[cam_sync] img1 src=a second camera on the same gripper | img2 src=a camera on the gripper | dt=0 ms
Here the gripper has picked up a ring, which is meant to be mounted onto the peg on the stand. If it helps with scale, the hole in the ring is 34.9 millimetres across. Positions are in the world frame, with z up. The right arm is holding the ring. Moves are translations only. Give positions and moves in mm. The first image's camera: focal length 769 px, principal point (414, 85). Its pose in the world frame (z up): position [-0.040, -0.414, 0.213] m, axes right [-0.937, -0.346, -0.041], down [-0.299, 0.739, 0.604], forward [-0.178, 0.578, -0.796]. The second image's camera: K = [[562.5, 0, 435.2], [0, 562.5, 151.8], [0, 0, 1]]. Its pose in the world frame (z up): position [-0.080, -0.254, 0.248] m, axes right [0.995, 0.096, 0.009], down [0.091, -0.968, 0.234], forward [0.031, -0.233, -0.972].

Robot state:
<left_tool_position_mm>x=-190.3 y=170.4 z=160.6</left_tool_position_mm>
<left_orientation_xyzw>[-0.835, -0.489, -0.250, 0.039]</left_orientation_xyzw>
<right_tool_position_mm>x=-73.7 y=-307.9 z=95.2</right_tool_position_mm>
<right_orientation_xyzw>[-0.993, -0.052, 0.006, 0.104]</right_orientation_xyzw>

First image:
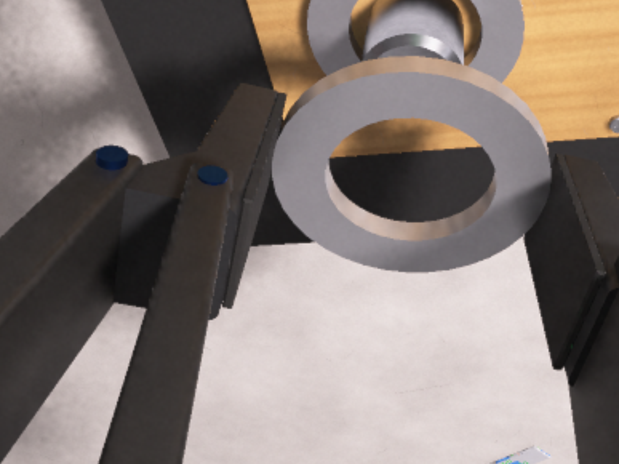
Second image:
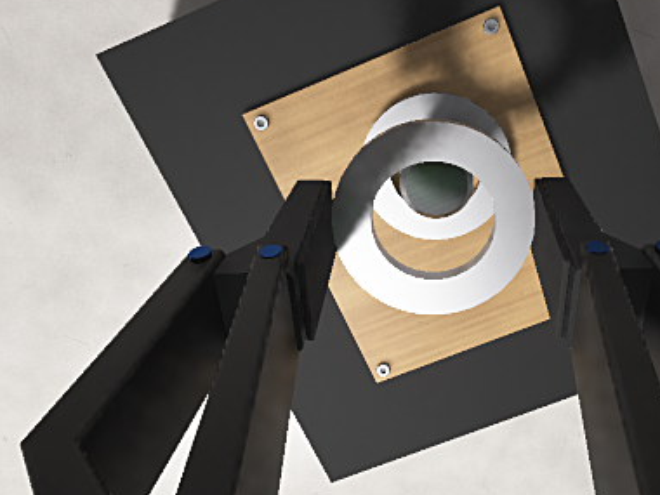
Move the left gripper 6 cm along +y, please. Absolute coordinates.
x=-190.3 y=230.4 z=160.6

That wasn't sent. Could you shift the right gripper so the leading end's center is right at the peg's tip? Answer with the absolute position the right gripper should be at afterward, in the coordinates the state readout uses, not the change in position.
x=-72.5 y=-307.5 z=66.4
